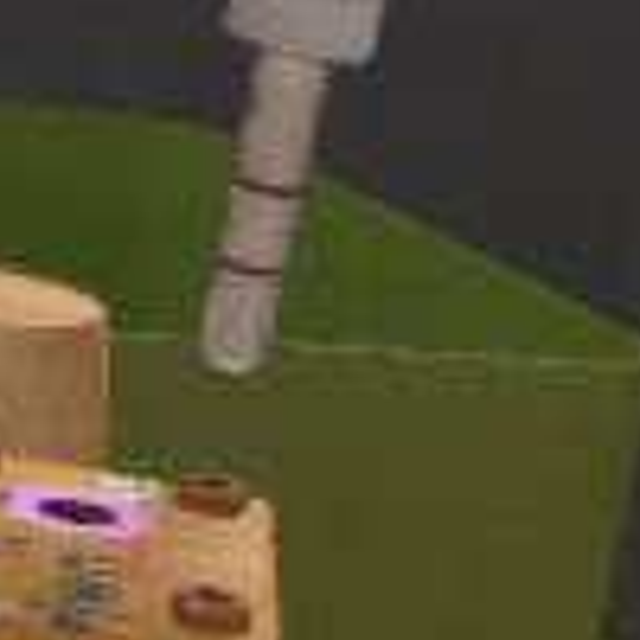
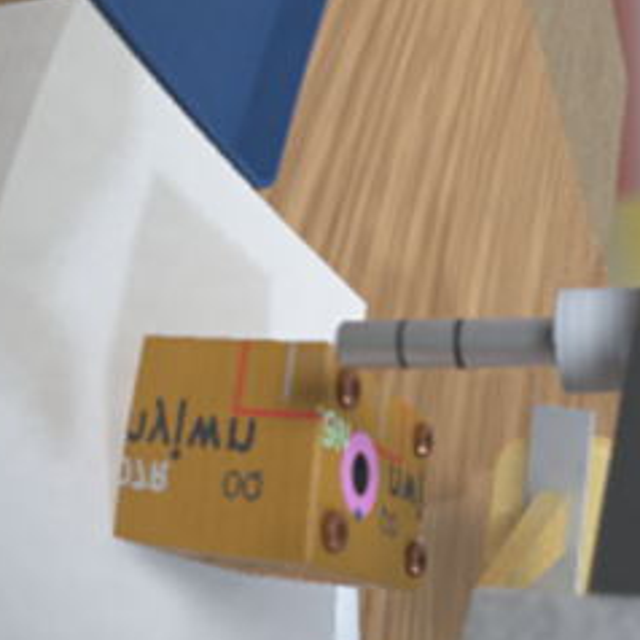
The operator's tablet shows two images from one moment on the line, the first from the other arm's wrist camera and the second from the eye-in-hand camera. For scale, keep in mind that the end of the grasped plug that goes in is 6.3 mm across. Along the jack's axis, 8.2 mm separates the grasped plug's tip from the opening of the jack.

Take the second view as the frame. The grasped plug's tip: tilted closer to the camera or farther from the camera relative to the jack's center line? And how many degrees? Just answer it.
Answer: closer, 4 degrees
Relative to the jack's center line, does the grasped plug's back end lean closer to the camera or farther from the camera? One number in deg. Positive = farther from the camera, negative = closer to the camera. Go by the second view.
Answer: 4
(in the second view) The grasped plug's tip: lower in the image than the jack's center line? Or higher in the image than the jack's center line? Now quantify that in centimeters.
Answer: higher, 1.8 cm
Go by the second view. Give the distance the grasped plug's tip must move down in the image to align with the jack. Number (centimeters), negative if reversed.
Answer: 1.8
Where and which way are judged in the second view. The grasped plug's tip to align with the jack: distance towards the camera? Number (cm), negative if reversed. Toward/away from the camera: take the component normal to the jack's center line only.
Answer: -2.4
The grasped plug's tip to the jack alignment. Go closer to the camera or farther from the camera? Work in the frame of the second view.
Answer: farther
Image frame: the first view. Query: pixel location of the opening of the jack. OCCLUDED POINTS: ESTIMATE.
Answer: (77, 512)
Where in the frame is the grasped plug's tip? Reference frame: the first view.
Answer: (229, 362)
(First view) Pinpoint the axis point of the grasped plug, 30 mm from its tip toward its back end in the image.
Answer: (298, 39)
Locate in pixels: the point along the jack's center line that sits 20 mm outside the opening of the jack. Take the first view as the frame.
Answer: (116, 275)
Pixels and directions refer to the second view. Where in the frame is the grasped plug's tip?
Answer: (339, 344)
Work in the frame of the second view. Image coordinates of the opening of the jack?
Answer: (360, 474)
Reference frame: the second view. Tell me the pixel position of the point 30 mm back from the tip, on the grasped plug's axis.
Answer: (564, 341)
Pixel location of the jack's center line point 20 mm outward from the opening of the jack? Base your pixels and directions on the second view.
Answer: (481, 479)
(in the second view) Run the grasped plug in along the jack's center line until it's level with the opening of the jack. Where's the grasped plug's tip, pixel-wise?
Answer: (285, 343)
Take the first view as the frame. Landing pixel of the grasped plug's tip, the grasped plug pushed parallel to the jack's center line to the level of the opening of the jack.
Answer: (214, 449)
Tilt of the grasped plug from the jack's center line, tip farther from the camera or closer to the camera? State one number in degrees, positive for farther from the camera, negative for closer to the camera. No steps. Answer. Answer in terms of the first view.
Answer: 4
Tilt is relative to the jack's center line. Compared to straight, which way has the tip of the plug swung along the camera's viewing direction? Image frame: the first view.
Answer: Away from the camera
